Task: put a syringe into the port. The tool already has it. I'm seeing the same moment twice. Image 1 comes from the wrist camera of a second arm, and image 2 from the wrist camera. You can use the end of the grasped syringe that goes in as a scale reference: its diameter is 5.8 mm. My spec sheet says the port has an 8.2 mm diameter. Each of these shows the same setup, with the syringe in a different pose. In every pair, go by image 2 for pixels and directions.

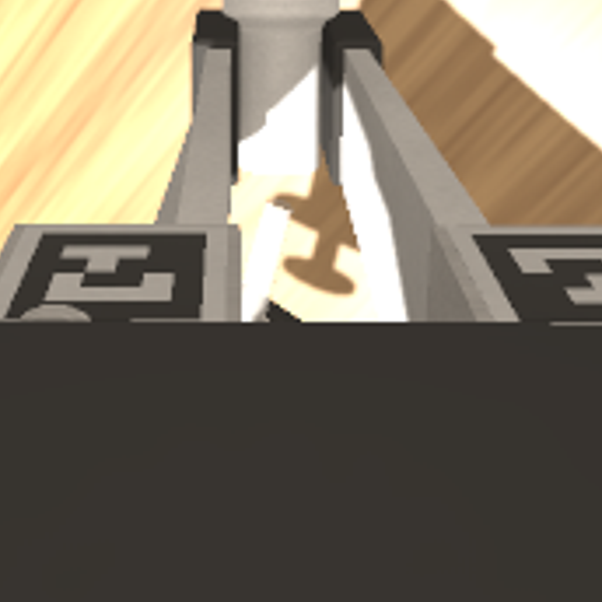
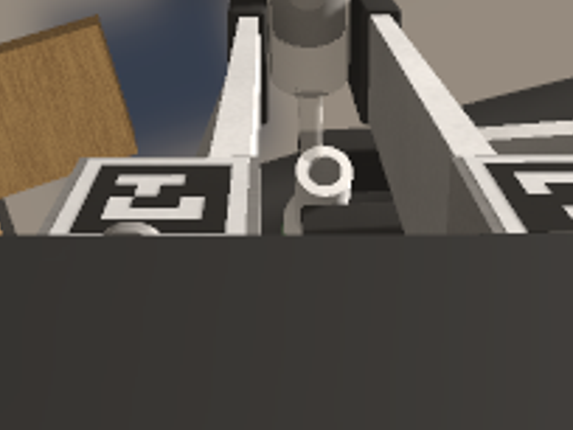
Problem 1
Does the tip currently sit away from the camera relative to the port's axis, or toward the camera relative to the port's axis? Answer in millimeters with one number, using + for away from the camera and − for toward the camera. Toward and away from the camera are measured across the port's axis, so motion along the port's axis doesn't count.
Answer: -0.7

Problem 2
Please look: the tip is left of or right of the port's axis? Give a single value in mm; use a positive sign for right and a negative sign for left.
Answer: -3.3

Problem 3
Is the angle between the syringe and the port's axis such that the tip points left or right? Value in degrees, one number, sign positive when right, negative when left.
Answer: 4

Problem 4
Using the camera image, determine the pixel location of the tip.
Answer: (311, 154)

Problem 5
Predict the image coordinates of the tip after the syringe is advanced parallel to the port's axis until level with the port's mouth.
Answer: (310, 171)

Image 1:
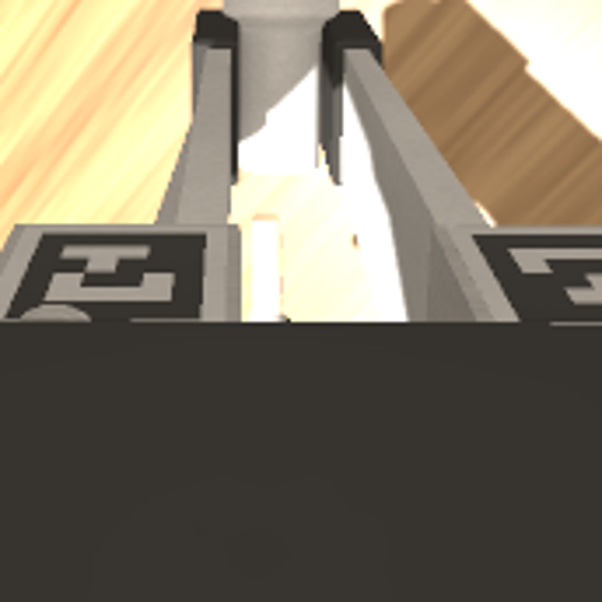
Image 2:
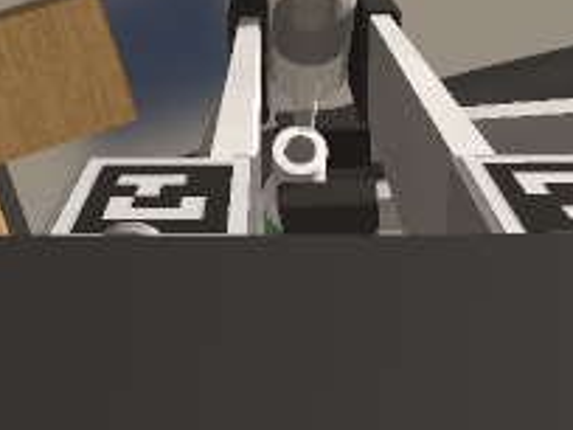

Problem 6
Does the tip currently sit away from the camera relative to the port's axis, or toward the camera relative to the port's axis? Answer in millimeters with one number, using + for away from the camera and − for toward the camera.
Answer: 2.2

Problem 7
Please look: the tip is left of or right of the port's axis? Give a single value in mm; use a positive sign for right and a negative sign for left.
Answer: 0.8

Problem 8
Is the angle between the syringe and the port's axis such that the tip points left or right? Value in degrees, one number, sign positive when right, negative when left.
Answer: 0

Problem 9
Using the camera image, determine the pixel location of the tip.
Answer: (304, 124)

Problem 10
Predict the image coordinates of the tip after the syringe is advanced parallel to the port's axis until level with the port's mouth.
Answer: (303, 141)

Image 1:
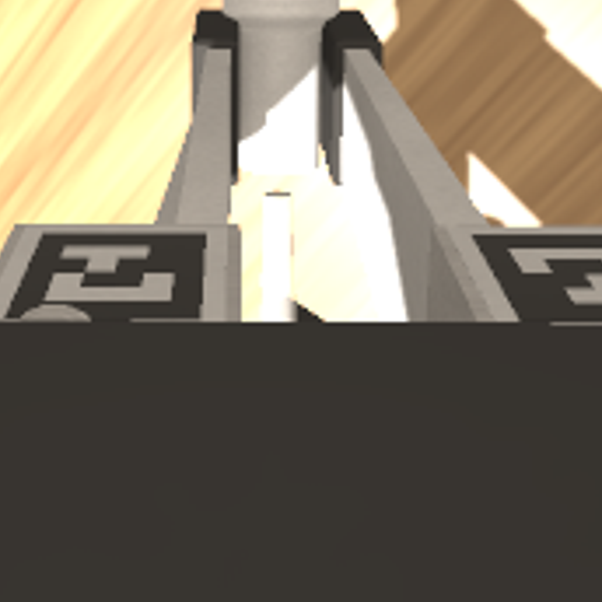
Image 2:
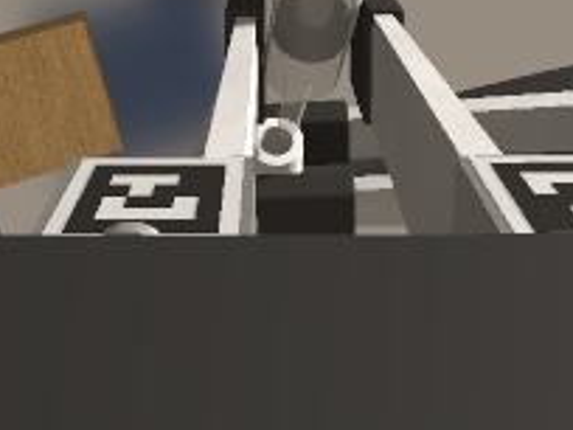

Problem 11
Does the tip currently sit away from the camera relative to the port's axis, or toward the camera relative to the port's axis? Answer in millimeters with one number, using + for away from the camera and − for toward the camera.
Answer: 0.5

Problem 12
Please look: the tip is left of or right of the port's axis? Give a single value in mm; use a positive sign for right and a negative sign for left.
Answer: 2.5

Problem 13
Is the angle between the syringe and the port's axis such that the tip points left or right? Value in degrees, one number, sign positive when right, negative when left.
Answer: -5

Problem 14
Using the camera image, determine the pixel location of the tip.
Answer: (287, 130)

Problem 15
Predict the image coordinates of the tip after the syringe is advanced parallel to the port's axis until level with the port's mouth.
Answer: (286, 139)
